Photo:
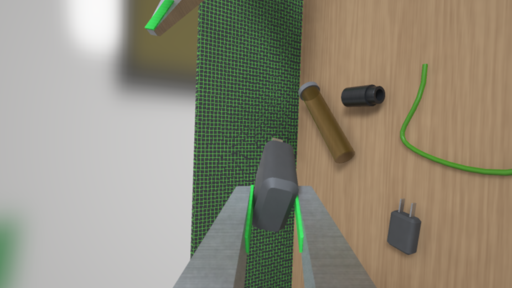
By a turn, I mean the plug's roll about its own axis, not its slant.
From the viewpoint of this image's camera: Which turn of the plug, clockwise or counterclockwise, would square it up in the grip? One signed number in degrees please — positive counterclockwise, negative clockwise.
+16
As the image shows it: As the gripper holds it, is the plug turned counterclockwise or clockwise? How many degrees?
clockwise, 16 degrees
